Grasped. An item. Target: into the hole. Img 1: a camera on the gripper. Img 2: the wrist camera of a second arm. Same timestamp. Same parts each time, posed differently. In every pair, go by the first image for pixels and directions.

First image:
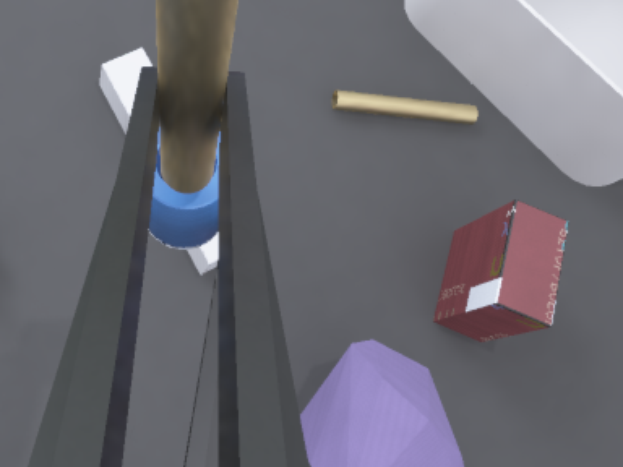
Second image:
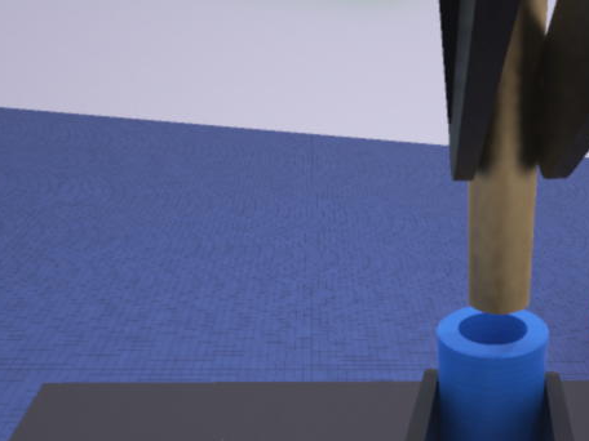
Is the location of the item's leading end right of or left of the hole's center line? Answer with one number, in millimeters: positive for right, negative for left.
0.3

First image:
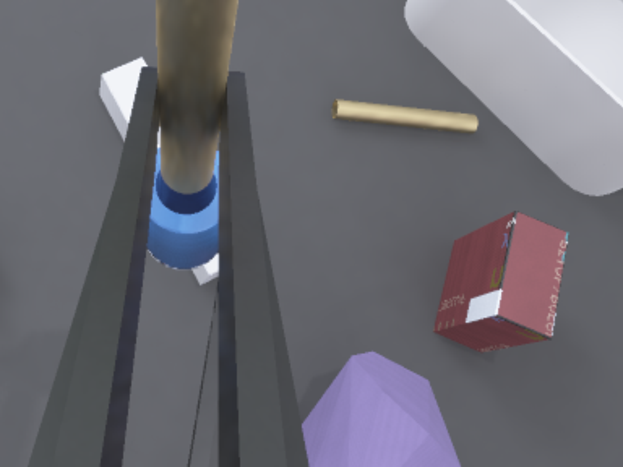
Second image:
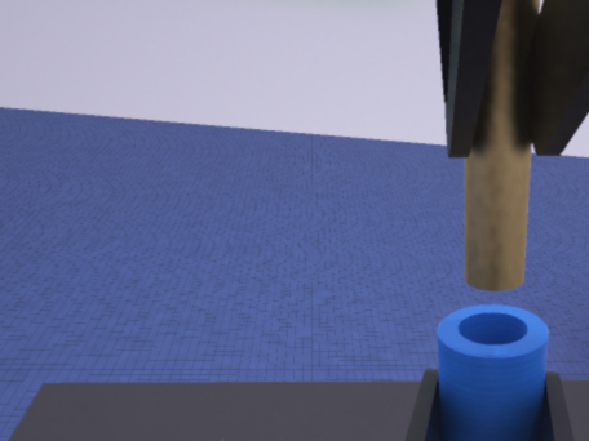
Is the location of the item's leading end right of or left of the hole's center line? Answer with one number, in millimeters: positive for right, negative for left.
0.0

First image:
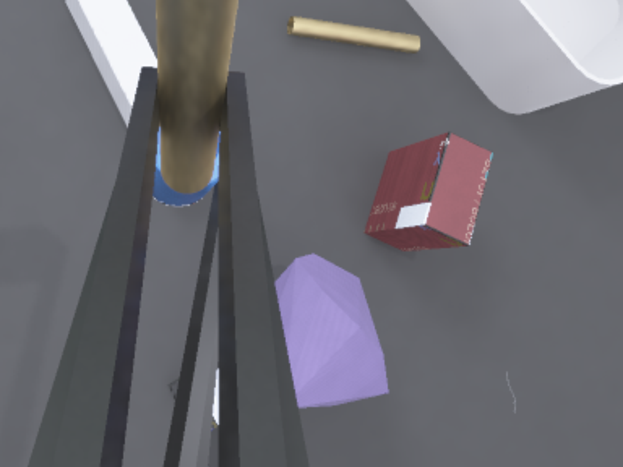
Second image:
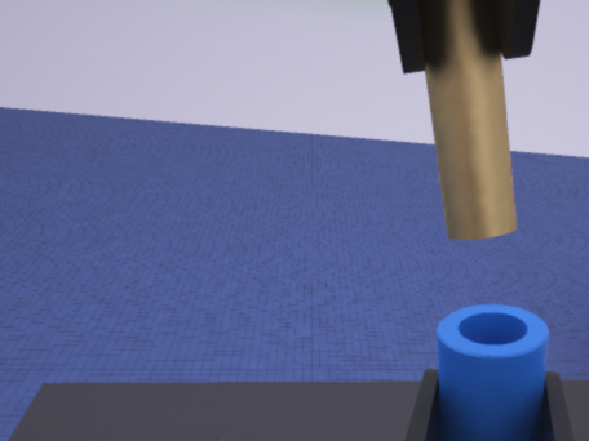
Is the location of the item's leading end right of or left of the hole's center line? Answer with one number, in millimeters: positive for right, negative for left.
-4.4

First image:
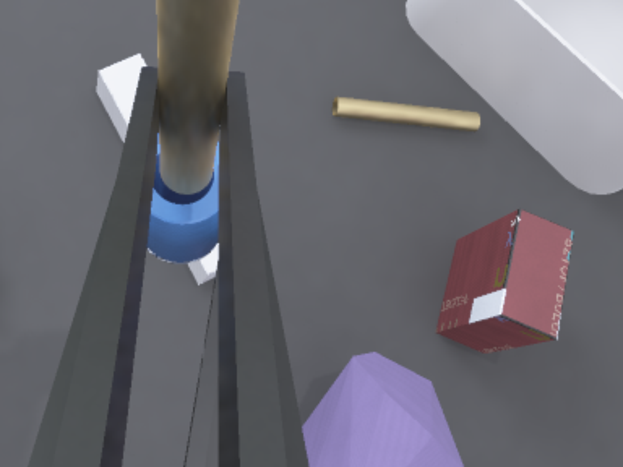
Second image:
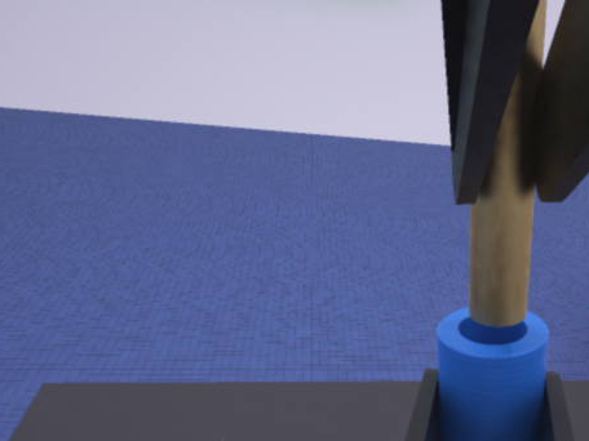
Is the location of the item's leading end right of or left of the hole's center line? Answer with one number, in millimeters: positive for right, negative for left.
0.8

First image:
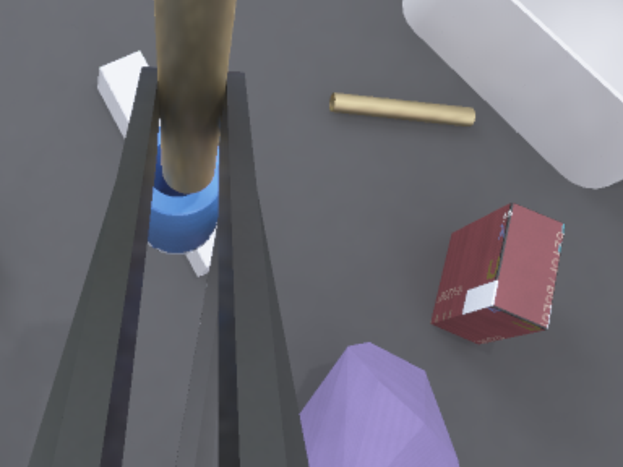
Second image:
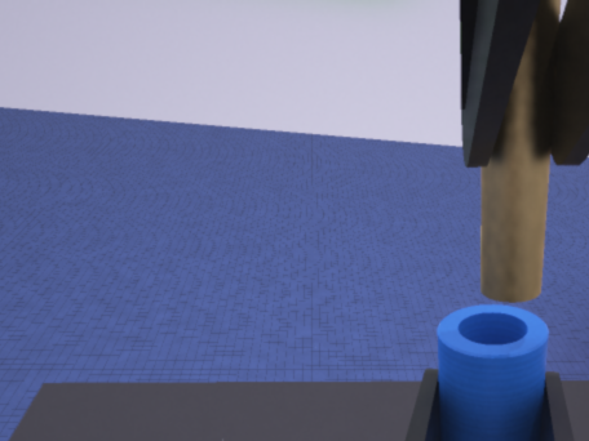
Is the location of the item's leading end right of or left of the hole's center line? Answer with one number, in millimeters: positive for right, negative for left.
2.4
